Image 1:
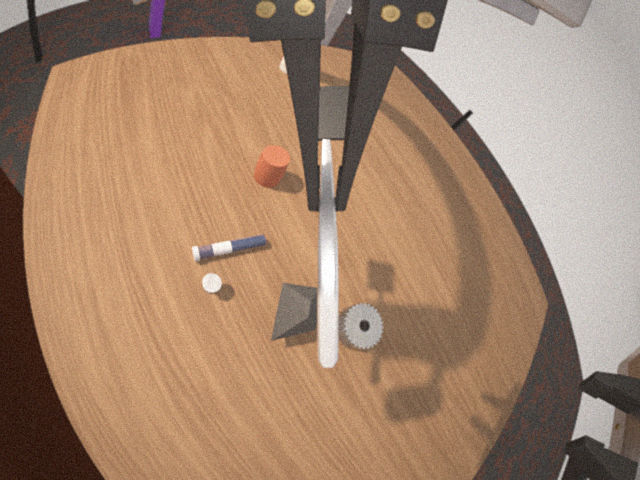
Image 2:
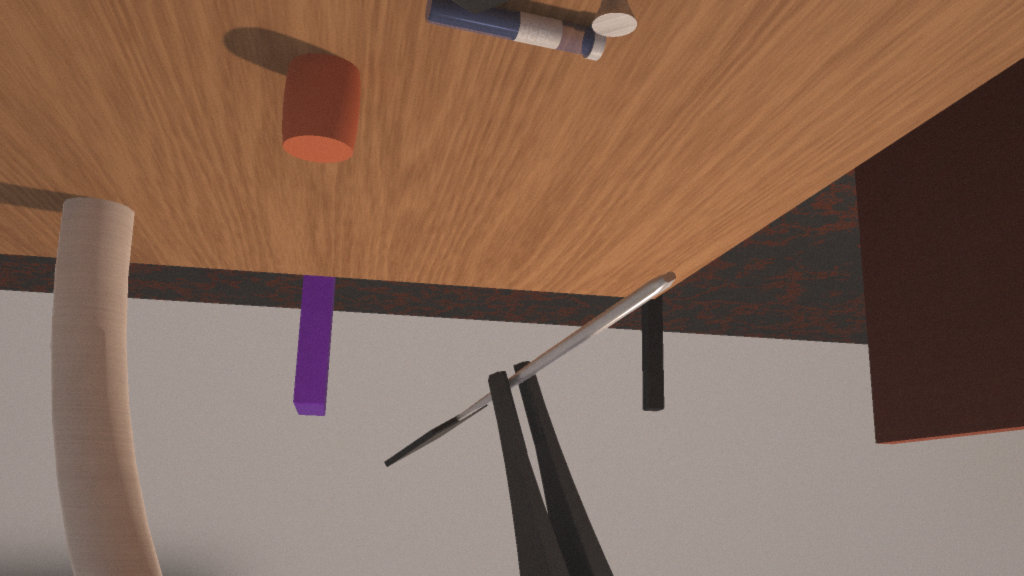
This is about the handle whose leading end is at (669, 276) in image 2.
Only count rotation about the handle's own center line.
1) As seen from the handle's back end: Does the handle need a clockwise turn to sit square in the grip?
no
